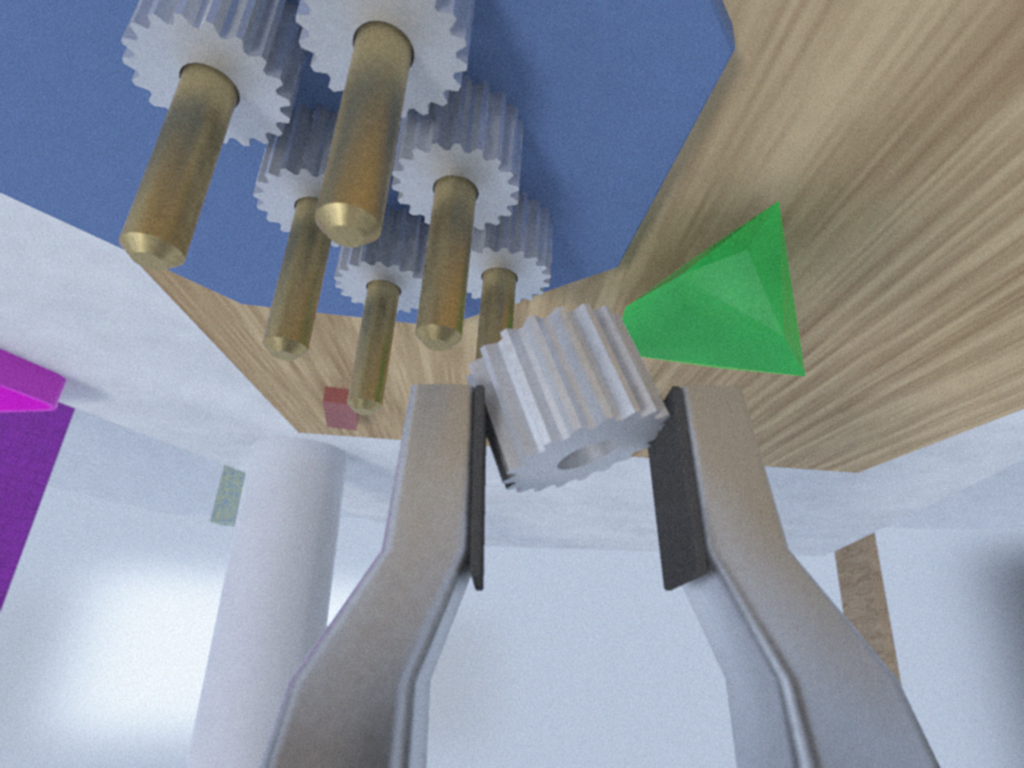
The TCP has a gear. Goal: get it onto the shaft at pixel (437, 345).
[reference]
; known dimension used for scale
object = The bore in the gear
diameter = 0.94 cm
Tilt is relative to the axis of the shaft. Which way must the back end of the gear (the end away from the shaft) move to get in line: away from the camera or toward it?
Away from the camera
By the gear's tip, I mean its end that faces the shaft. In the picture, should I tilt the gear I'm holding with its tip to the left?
No
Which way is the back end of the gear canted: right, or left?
It's canted right.
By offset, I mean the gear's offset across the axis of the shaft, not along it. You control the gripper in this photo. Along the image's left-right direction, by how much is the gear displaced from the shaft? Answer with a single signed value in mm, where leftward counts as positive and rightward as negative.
-18.2 mm
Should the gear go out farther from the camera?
Yes
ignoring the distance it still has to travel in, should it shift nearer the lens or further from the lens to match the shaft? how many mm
further from the lens, 13.3 mm
